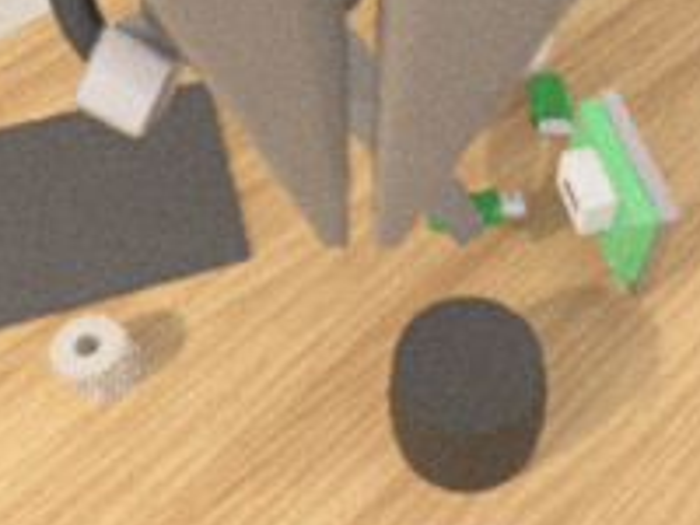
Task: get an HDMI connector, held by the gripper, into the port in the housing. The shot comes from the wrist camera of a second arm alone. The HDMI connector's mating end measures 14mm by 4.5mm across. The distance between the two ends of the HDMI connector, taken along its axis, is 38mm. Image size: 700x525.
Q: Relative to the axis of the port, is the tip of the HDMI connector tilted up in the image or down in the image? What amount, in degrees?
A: Down, 4 degrees
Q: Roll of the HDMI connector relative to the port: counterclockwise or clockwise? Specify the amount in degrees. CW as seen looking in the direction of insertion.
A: Hard to tell from this view: somewhere between 3 degrees clockwise and 44 degrees counterclockwise. I'd look again from closer, or from another side.
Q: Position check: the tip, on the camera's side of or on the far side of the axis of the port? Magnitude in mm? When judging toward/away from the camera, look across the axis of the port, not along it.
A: Hard to tell from this view: somewhere between 10.0 mm to the camera's side and 10.0 mm to the far side. A closer look or another angle would help.
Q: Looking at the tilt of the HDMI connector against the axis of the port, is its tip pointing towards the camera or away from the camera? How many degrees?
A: Towards, 11 degrees
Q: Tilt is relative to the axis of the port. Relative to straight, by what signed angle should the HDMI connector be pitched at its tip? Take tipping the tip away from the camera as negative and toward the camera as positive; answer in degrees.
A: -11°
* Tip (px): (523, 202)
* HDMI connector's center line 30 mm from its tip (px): (448, 214)
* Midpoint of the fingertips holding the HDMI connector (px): (467, 222)
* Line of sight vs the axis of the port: 73 degrees
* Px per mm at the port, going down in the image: 2.5
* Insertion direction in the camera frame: [0.96, -0.23, 0.15]
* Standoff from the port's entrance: 18.2 mm
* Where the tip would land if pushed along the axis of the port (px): (566, 192)
